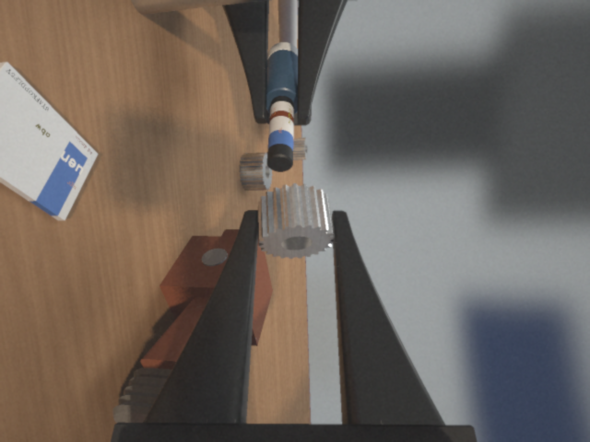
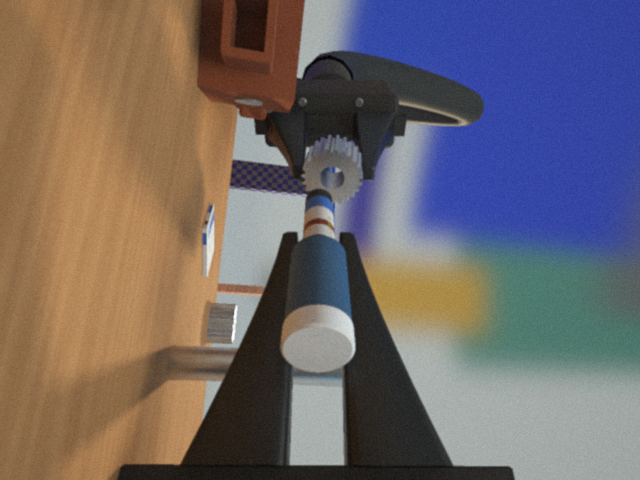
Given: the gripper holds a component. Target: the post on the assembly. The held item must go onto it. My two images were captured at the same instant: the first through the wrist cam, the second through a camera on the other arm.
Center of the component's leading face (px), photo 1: (293, 204)
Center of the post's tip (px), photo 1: (279, 164)
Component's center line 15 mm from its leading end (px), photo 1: (296, 239)
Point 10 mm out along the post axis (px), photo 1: (279, 183)
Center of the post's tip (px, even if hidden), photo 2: (318, 200)
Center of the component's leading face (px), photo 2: (332, 178)
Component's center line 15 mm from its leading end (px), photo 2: (333, 163)
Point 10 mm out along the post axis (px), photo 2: (319, 188)
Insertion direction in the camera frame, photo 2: [0.00, 0.57, -0.82]
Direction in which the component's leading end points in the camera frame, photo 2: [-0.08, 0.60, -0.80]
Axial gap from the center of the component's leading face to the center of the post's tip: 19.7 mm
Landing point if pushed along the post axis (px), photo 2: (333, 199)
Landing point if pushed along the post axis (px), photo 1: (293, 165)
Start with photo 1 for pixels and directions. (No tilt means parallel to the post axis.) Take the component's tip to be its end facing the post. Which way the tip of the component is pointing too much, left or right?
It points too much to the left.
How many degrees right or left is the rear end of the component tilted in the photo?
5° right.
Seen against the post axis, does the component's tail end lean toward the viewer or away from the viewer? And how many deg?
Away, 2 deg
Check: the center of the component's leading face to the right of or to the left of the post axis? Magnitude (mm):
Right, 5.8 mm
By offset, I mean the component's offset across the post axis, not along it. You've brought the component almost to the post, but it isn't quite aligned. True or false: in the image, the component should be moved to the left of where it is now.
True
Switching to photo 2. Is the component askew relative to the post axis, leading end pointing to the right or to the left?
Left
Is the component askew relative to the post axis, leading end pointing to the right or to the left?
Left
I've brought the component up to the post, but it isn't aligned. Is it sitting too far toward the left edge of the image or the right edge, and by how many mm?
The right edge, 5.8 mm
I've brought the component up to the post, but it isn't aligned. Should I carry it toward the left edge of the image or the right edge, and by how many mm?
The left edge, 5.8 mm
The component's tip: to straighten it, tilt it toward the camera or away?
Toward, by 2°.
